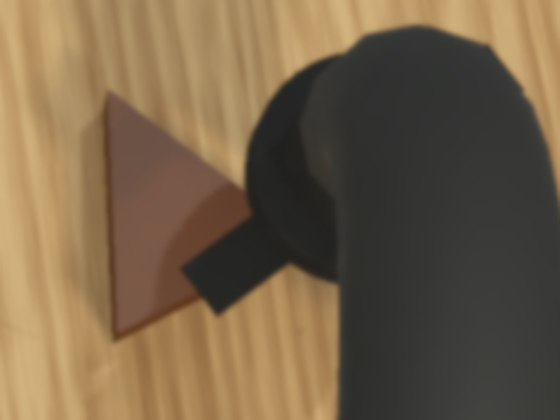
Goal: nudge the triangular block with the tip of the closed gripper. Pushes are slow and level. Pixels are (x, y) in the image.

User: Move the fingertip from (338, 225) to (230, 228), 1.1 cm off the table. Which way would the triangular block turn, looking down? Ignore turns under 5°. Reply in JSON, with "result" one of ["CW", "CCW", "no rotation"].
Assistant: {"result": "CW"}
